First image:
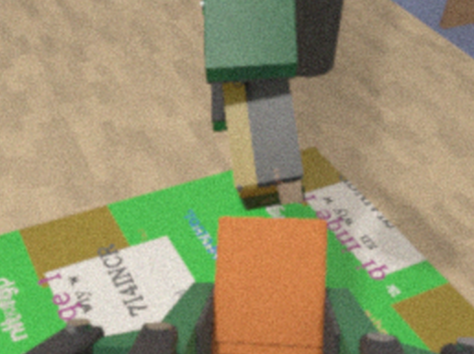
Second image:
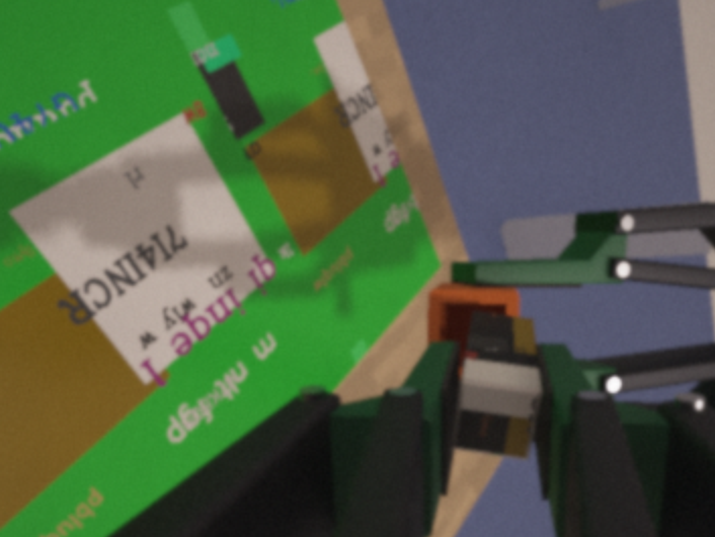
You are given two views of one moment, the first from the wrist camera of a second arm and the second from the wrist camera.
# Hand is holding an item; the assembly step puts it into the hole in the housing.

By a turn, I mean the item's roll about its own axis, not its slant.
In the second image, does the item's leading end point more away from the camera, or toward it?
Away
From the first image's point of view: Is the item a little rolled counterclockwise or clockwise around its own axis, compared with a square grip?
Counterclockwise
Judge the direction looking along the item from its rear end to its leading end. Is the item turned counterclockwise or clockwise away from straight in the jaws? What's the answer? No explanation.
Clockwise
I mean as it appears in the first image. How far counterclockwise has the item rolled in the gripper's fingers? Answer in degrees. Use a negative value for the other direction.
7
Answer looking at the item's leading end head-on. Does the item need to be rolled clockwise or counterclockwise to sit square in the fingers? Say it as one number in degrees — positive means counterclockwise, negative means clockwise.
-7
